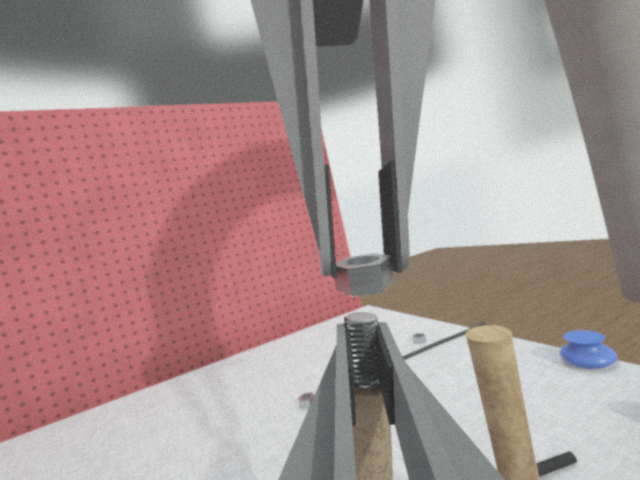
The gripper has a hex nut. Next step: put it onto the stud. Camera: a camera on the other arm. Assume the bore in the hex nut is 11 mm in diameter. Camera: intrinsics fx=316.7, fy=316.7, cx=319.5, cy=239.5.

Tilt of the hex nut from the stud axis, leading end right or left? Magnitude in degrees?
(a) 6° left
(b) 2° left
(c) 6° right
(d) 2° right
c
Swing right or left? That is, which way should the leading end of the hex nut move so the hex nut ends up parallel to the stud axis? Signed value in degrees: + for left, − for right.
6
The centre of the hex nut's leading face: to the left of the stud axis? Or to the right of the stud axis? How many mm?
Right, 2 mm
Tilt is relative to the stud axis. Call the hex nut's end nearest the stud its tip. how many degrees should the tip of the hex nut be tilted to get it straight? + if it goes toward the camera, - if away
+7°
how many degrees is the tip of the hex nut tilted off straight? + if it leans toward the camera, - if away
-7°
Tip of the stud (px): [361, 315]
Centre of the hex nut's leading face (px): [365, 286]
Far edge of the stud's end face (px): [361, 311]
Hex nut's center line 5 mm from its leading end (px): [363, 271]
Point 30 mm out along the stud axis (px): [357, 218]
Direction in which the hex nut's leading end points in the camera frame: [0.17, 0.98, 0.14]
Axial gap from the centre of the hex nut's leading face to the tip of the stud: 9 mm
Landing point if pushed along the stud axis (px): [366, 314]
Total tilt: 9°
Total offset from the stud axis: 2 mm
